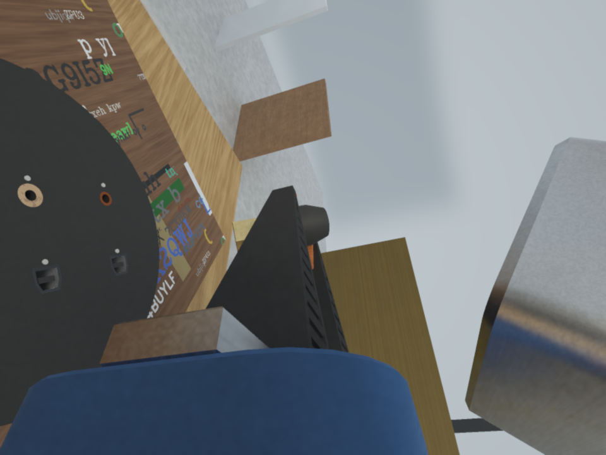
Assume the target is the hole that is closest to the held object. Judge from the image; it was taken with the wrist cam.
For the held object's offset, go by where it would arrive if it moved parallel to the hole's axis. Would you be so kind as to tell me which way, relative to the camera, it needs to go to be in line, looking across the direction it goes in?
Away from the camera

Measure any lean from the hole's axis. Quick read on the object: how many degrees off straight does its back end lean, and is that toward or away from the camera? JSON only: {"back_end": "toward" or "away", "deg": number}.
{"back_end": "away", "deg": 25}
